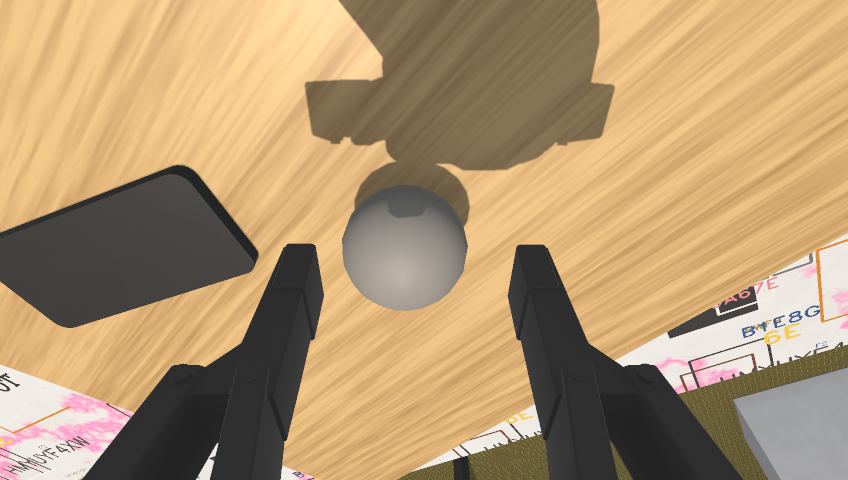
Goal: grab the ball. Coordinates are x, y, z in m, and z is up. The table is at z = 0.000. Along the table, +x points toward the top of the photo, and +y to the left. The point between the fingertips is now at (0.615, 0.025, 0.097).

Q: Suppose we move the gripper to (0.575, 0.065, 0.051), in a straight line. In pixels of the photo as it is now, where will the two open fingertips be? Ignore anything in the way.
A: (260, 270) and (395, 270)

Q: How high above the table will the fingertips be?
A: 0.051 m

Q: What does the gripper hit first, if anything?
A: The ball

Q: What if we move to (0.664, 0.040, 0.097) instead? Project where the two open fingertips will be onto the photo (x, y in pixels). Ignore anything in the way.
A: (234, 125) and (476, 127)

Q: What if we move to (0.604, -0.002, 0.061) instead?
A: (410, 229) and (563, 230)
